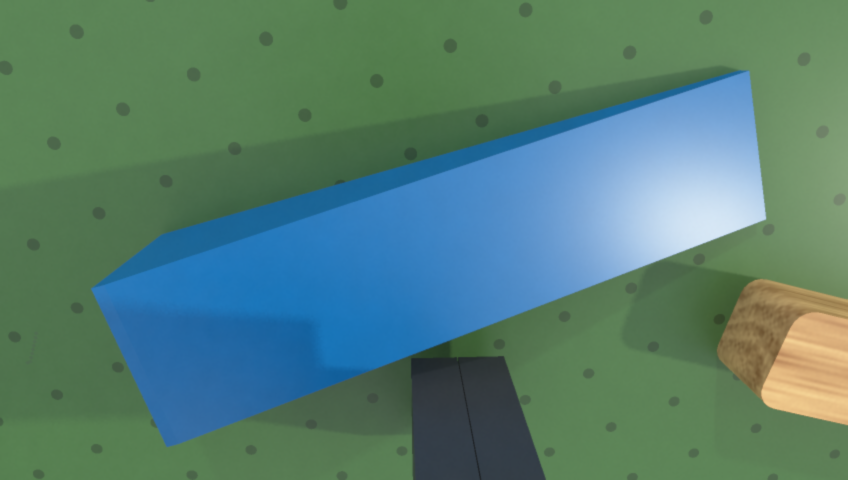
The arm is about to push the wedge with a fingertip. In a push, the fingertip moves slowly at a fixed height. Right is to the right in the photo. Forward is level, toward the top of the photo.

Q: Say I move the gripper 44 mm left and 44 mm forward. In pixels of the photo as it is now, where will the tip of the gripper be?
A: (209, 190)

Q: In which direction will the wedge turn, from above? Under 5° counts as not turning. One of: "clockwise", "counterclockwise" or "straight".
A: clockwise
